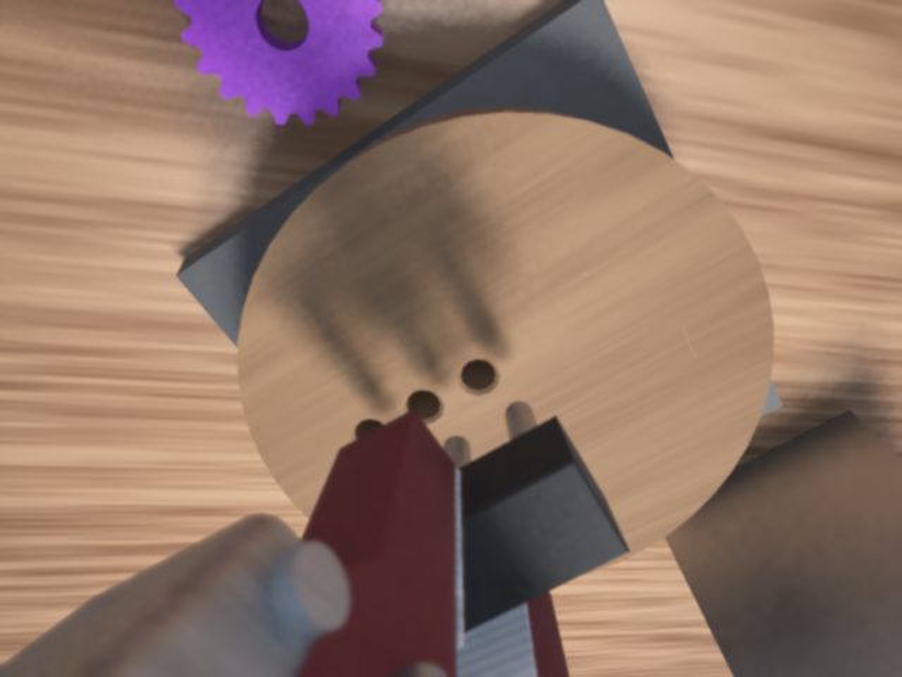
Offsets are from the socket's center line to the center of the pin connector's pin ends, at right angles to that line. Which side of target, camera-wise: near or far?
Far.
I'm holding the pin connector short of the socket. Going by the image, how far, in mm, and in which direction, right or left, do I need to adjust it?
6 mm, left
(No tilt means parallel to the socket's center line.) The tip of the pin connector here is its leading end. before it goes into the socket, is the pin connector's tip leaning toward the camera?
no
